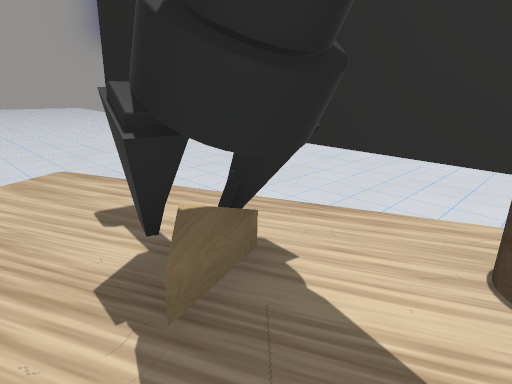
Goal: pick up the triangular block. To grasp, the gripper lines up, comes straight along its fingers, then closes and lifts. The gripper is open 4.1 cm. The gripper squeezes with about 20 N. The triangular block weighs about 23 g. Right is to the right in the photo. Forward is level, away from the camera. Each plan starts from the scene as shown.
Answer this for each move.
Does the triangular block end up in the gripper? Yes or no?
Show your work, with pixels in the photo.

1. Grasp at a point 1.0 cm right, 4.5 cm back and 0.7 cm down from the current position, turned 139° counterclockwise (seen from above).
Open fingertips: (149, 269) and (239, 274)
Their height above the table: 0.9 cm
Way in: clear.
The fingers overlap it by 2.0 cm from their tips.
Width at the pads: 2.5 cm
Once gripped, the pads press on it about 20° from head-on.
Weight: about 23 g
Center of mass: (205, 243)
The pads can hold that.
Answer: Yes

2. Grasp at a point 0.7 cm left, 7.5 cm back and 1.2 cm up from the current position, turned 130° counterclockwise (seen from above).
Open fingertips: (77, 261) and (183, 277)
Their height above the table: 2.7 cm
Way in: clear.
Between the pads: nothing. They close 0.4 cm to the side of it.
Answer: No

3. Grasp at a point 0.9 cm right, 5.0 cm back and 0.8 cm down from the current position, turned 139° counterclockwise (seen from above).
Open fingertips: (143, 278) and (237, 284)
Their height above the table: 0.7 cm
Way in: clear.
The fingers overlap it by 2.1 cm from their tips.
Width at the pads: 2.1 cm
Once gripped, the pads press on it about 20° from head-on.
Weight: about 23 g
Center of mass: (205, 243)
The pads can hold that.
Answer: Yes
